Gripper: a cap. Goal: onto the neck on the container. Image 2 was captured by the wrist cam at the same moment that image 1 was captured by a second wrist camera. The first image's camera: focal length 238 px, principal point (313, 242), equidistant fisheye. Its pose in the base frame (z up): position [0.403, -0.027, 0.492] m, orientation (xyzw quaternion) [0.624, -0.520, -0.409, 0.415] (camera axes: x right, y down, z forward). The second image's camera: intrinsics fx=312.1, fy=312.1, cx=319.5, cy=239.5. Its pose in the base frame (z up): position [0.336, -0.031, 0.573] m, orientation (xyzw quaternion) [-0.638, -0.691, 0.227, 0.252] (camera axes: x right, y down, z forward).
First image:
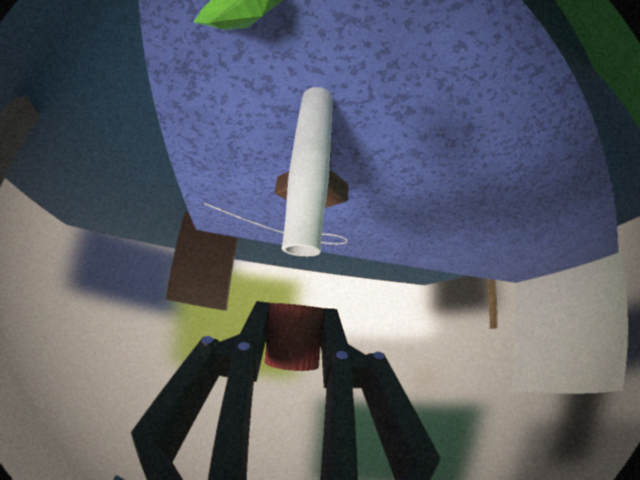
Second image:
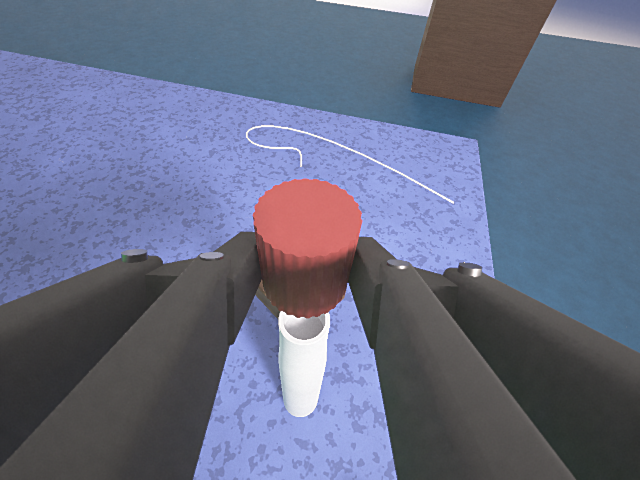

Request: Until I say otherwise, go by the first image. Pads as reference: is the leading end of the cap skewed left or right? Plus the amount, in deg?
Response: 0°

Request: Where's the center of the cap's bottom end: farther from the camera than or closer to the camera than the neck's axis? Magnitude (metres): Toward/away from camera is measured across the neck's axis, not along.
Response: 0.000 m
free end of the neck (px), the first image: (301, 251)
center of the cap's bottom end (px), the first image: (296, 305)
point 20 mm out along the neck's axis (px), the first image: (297, 287)
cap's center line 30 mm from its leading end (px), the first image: (291, 363)
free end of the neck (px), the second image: (304, 319)
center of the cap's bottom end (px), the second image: (305, 279)
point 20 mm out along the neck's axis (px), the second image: (305, 294)
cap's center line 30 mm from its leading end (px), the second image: (308, 216)
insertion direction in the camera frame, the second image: [-0.06, 0.64, 0.77]
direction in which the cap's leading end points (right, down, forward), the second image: [-0.06, 0.64, 0.77]
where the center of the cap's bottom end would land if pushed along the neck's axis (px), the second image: (303, 318)
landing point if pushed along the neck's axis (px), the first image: (301, 251)
